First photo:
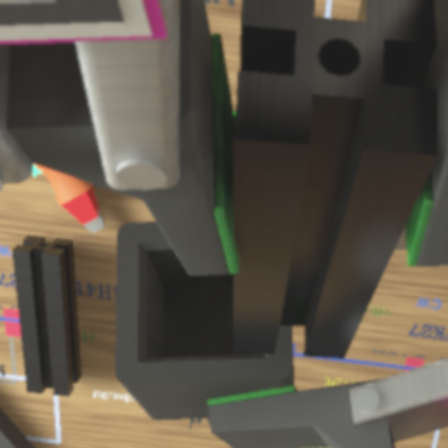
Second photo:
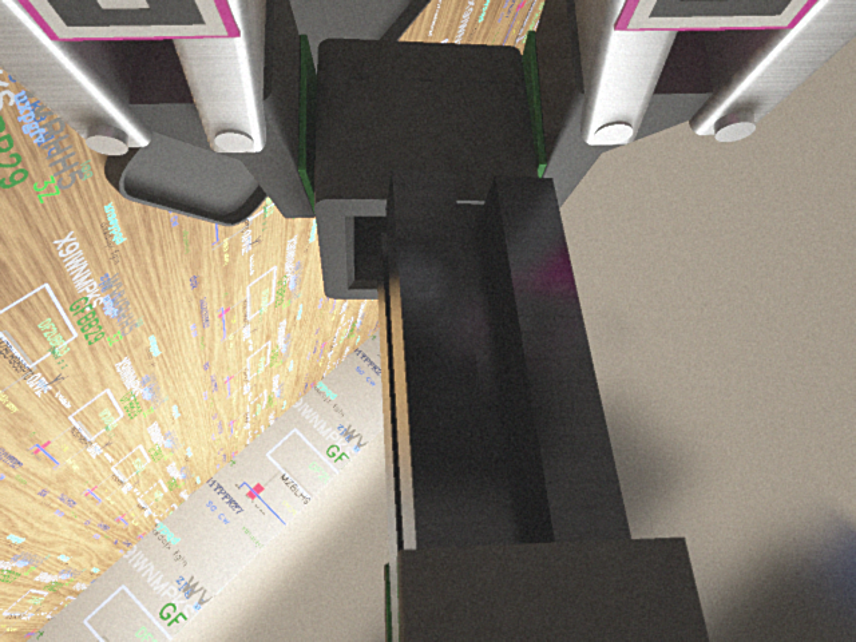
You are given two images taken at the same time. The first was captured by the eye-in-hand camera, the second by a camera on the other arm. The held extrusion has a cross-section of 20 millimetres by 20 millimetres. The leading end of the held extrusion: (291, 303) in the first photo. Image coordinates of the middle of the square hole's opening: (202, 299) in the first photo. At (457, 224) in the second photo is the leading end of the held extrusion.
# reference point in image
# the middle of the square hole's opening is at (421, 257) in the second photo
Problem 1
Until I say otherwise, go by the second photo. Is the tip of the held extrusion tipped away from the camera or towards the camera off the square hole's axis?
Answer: Away
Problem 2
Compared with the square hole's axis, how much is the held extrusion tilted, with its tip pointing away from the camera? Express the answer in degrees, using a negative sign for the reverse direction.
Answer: 6
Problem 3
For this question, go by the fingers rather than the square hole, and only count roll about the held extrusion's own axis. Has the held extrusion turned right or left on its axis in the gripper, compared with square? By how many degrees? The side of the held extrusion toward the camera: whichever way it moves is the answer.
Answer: 4° right
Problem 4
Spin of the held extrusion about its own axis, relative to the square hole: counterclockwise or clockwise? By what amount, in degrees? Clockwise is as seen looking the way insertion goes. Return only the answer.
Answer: 4° clockwise
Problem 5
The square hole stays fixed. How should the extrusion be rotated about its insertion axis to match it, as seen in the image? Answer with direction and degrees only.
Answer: counterclockwise 4 degrees
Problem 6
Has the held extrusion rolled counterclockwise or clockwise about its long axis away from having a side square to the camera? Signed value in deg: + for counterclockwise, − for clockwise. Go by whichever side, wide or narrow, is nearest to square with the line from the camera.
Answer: -16
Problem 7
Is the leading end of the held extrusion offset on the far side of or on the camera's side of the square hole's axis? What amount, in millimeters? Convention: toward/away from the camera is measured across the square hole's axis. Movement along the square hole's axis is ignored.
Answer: 16.0 mm to the camera's side
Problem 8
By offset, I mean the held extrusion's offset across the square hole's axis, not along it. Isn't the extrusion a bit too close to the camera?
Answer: Yes
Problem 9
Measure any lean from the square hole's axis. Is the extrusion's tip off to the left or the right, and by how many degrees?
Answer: The left, 2°
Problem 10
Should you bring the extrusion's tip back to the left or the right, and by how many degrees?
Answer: The right, 2°
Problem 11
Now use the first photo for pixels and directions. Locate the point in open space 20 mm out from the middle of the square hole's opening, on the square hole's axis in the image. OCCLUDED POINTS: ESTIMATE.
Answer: (186, 254)
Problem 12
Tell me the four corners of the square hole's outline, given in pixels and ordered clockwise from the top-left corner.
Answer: (145, 247), (259, 243), (262, 351), (144, 356)
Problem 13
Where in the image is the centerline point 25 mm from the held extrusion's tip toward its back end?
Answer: (302, 245)
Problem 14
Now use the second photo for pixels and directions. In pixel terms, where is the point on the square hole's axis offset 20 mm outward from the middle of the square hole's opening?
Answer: (428, 376)
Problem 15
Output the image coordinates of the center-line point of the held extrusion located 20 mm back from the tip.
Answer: (473, 358)
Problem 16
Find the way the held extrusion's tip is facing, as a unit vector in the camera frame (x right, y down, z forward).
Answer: [-0.08, -0.88, 0.47]
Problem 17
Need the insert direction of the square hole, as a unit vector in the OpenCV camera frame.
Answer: [-0.05, -0.92, 0.38]
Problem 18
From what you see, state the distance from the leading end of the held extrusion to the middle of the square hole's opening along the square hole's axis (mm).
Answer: 4.0
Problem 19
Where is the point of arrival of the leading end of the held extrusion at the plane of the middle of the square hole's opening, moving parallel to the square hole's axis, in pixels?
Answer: (455, 198)
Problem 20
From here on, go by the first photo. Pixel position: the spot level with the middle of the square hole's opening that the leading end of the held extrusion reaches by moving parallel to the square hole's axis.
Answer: (291, 311)
